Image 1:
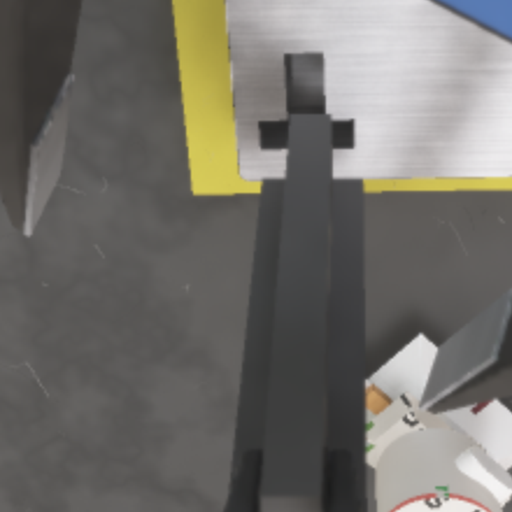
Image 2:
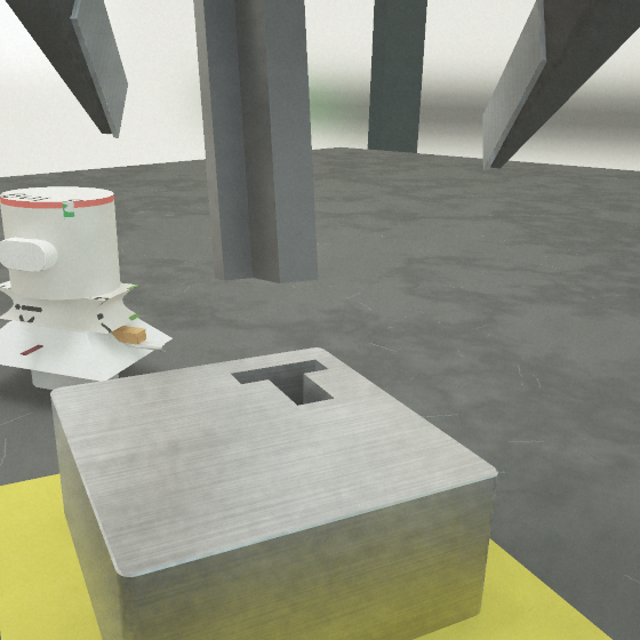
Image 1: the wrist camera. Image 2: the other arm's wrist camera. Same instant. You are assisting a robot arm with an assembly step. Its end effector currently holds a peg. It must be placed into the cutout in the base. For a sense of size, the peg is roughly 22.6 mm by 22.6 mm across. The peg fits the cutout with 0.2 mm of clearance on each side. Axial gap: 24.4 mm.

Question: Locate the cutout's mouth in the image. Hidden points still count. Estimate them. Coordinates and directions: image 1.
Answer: (305, 102)
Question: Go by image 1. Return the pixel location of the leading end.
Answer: (312, 160)
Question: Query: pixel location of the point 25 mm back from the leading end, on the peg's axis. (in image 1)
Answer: (309, 226)
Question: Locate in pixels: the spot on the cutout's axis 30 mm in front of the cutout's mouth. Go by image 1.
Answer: (301, 150)
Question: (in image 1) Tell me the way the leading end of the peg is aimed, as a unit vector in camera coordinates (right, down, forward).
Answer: [0.00, -0.71, 0.71]
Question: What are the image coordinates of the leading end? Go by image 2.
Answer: (278, 277)
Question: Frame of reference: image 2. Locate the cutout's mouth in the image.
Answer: (294, 383)
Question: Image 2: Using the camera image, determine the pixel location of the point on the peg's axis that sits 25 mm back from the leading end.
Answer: (271, 163)
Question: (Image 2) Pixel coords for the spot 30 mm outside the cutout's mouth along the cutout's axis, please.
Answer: (295, 256)
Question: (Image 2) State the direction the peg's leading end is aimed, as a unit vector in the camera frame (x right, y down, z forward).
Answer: [0.05, 0.98, 0.20]
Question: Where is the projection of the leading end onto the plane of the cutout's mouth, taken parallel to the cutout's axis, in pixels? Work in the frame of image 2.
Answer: (278, 377)
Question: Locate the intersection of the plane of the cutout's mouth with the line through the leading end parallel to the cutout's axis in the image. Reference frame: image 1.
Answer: (315, 120)
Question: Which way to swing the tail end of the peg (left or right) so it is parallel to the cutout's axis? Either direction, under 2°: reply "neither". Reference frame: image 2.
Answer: right
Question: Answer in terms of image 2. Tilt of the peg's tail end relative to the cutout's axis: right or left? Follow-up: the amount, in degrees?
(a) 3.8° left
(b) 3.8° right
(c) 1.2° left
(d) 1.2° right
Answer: a
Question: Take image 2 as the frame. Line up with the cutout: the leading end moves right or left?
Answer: right
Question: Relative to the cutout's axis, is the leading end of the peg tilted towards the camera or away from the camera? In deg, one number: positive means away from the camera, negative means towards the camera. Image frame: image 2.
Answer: -8.6
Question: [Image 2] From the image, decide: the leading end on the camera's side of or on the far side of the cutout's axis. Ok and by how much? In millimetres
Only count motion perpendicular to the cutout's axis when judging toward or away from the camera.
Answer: 3 mm to the far side
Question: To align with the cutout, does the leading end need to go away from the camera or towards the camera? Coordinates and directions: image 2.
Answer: towards
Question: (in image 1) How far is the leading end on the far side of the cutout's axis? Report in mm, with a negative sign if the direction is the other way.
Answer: 4
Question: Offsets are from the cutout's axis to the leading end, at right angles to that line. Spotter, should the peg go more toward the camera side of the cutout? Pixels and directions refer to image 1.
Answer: Yes
